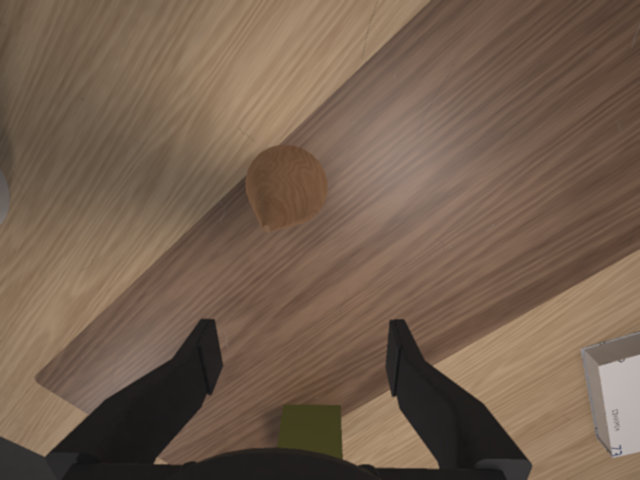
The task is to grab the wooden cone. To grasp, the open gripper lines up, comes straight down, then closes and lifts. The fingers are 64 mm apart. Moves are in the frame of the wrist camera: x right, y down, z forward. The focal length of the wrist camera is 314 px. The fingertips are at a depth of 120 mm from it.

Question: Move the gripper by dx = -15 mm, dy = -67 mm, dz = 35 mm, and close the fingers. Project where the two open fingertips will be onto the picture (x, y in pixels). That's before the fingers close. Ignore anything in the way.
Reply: (211, 183) and (340, 182)

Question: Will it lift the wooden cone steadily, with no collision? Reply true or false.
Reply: false

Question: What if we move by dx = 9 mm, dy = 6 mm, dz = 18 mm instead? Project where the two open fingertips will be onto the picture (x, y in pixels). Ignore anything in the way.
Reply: (252, 342) and (397, 342)

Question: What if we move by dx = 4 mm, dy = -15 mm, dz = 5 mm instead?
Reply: (232, 301) and (393, 302)

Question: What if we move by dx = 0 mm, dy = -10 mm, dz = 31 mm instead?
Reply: (240, 300) and (373, 300)

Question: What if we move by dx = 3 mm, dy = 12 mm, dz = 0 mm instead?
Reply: (227, 374) and (395, 375)

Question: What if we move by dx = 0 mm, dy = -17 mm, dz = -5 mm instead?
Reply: (215, 299) and (389, 299)

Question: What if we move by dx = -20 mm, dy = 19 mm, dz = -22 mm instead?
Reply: (132, 427) and (337, 429)

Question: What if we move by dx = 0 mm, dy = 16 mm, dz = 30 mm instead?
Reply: (239, 356) and (373, 357)

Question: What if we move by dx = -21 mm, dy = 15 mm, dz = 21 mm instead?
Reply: (187, 360) and (329, 361)
